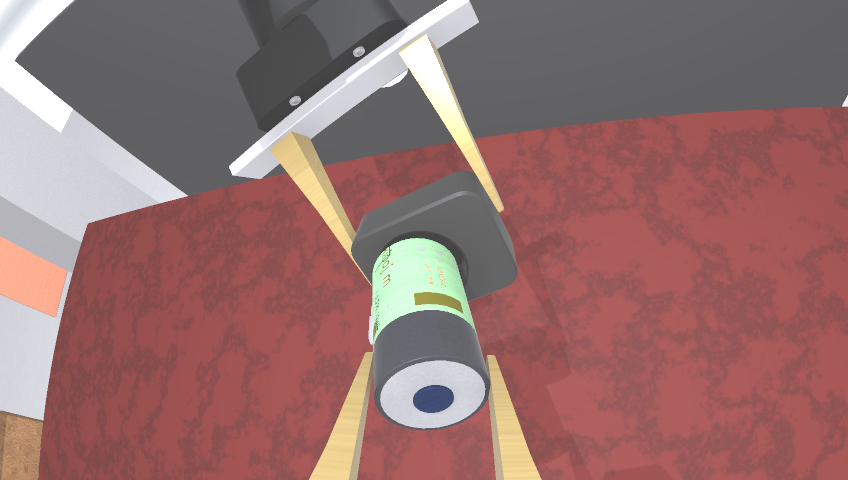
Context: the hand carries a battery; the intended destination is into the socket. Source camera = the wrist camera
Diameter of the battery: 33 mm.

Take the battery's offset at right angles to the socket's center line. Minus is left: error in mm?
-2.6 mm
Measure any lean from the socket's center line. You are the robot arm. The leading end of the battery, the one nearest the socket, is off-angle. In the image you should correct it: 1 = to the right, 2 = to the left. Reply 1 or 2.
1
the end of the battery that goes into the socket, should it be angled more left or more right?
right
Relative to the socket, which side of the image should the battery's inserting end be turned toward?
Right
